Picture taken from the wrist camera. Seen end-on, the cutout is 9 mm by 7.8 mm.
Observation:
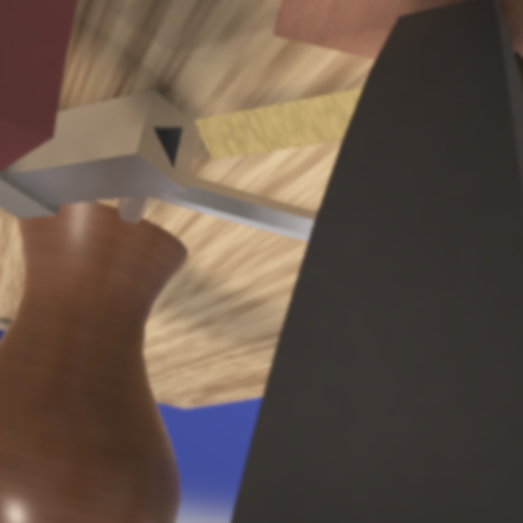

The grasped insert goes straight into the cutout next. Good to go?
Yes. It's lined up and straight, so push it straight in.

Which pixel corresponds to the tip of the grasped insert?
(207, 134)

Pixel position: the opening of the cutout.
(170, 140)

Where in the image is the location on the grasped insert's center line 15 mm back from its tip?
(277, 121)

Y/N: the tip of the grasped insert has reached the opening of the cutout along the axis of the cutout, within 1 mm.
no

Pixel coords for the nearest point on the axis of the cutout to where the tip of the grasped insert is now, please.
(208, 134)

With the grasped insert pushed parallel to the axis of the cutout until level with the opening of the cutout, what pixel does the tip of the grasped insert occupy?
(169, 140)

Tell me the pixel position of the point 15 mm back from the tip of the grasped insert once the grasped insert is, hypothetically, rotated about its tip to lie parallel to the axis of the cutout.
(277, 121)
